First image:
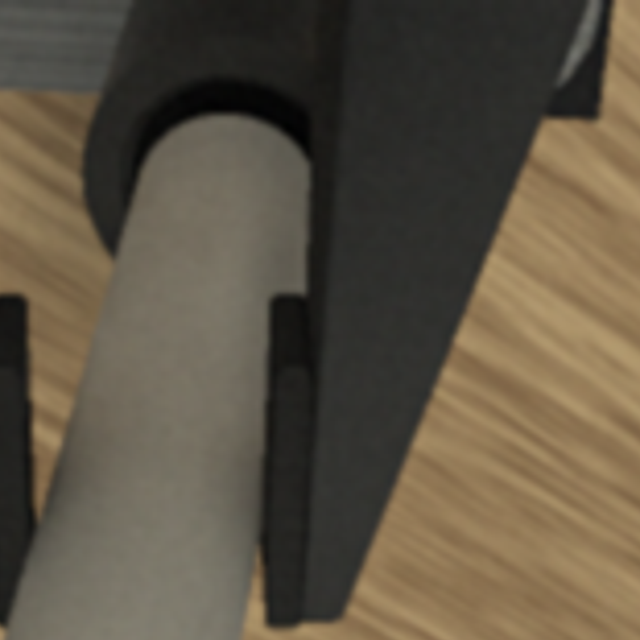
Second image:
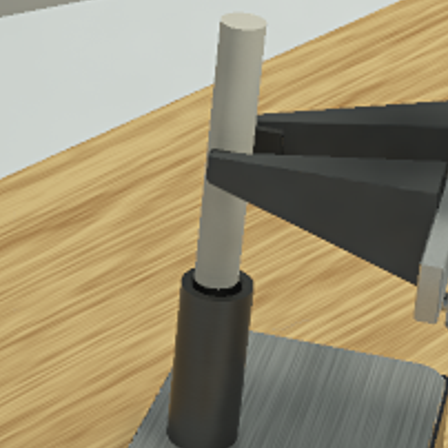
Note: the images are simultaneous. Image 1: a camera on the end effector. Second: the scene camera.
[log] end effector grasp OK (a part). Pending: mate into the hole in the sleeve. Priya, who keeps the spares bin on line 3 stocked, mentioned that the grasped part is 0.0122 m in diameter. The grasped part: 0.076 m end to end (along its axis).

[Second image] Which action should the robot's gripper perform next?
It's lined up and straight, so slide it straight in.
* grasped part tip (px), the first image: x=228, y=203
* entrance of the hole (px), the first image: x=231, y=184
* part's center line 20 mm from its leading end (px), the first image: x=190, y=360
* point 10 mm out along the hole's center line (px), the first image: x=212, y=259
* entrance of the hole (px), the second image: x=217, y=282
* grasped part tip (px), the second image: x=216, y=277
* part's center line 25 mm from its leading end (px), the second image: x=225, y=196
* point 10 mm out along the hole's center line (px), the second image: x=221, y=250
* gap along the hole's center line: 2 mm
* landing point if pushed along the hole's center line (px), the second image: x=215, y=282
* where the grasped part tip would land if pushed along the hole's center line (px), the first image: x=230, y=191
